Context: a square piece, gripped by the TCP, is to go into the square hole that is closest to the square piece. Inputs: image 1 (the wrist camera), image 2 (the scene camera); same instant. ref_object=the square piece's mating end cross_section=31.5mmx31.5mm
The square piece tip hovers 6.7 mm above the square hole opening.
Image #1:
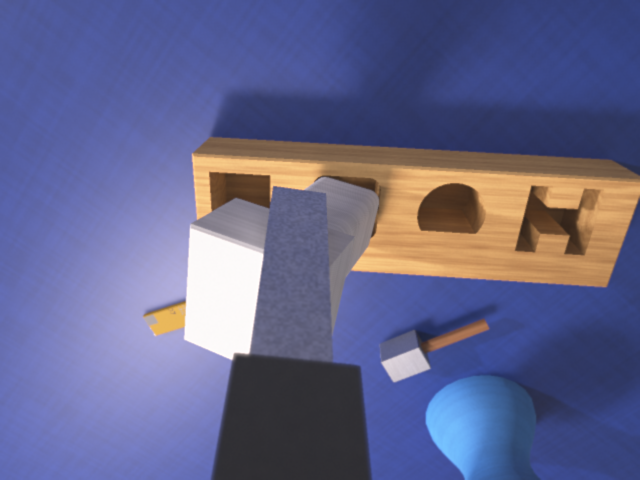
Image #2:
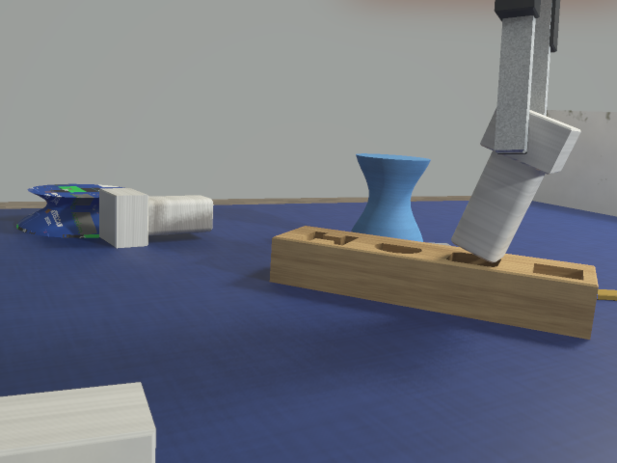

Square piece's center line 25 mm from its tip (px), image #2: (493,215)
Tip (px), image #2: (476,249)
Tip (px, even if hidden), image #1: (343,213)
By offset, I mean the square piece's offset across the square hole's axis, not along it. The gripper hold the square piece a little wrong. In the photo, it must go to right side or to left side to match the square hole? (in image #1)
Right side
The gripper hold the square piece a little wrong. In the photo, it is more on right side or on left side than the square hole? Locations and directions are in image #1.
Left side
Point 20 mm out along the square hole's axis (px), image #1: (345,225)
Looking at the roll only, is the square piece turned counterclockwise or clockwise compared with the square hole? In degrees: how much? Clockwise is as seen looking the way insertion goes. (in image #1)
7.3° clockwise
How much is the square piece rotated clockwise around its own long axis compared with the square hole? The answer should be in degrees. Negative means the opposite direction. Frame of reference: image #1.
7.3
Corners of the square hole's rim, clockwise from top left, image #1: (313,174), (382,178), (375,240), (310,236)
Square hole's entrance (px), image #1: (345,208)
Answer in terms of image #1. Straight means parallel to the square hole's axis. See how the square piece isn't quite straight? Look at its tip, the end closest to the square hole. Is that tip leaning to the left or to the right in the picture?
Right
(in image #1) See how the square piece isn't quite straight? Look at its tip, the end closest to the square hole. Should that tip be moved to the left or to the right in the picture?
Left
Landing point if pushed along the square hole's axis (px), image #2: (475,259)
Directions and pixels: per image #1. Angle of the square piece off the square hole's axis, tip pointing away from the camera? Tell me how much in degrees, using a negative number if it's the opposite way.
2.9
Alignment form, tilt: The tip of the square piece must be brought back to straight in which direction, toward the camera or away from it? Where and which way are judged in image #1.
The tip must be brought back 2.9° toward the camera.
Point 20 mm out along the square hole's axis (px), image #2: (477,229)
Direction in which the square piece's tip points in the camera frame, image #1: [0.36, -0.37, 0.86]
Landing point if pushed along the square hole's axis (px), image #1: (343,208)
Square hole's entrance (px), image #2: (474,259)
